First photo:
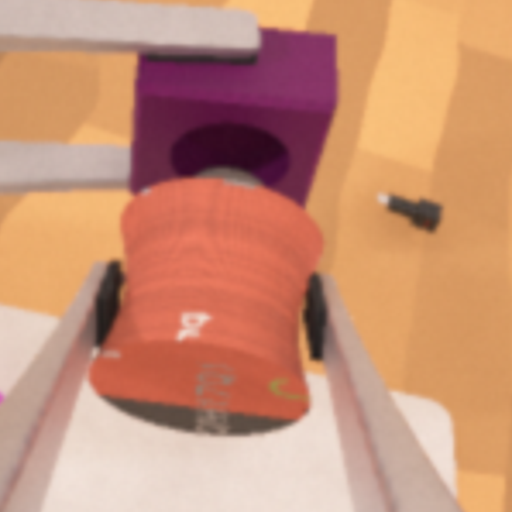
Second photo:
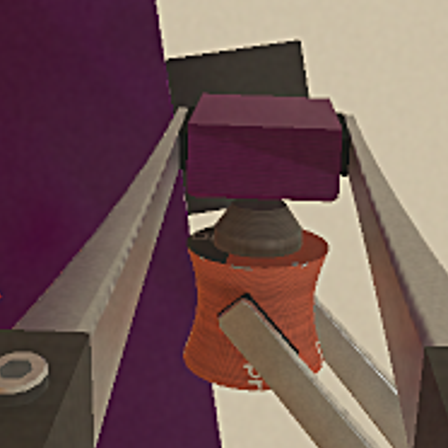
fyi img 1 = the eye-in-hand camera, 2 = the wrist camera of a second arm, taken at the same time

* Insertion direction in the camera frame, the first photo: [0.04, -0.83, 0.55]
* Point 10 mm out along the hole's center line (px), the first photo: [227, 208]
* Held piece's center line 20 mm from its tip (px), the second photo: [256, 286]
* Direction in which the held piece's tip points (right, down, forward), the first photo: [0.12, -0.82, 0.55]
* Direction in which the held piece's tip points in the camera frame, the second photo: [0.04, -0.99, -0.10]
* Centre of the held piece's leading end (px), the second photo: [259, 203]
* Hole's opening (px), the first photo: [230, 160]
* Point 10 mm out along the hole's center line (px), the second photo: [258, 217]

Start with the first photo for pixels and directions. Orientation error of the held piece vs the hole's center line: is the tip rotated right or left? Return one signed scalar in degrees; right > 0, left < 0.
+5
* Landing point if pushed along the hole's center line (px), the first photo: [229, 160]
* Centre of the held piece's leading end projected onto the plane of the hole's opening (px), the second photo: [260, 176]
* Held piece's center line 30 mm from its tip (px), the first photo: [205, 351]
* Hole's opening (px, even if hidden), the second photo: [259, 176]
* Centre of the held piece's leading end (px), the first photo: [228, 191]
